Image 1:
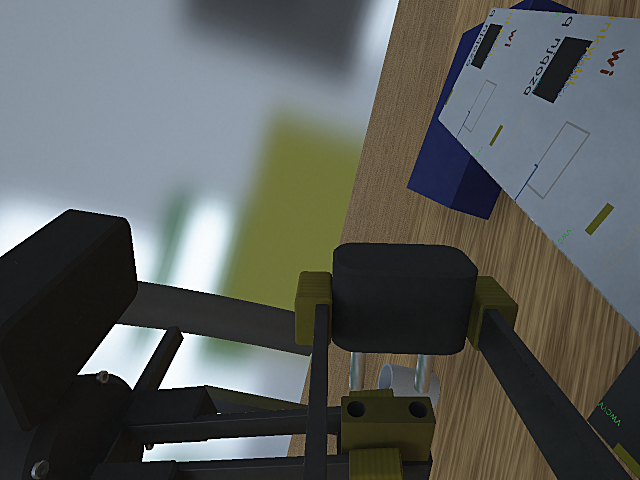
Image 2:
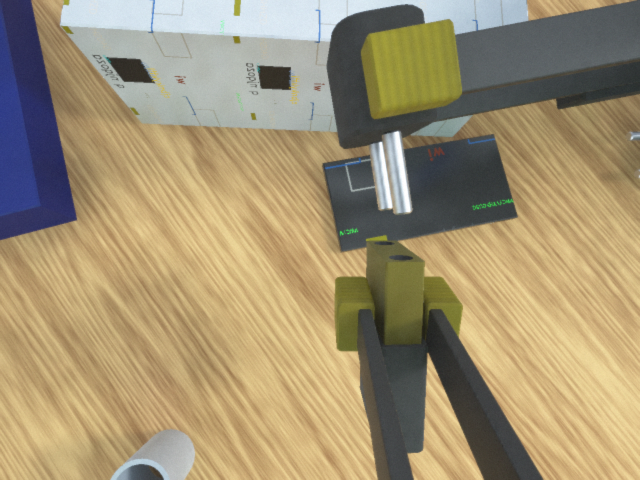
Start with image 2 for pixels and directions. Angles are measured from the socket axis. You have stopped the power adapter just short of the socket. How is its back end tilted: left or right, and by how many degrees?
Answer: Left, 10°

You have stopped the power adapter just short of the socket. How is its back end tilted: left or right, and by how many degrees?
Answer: Left, 10°
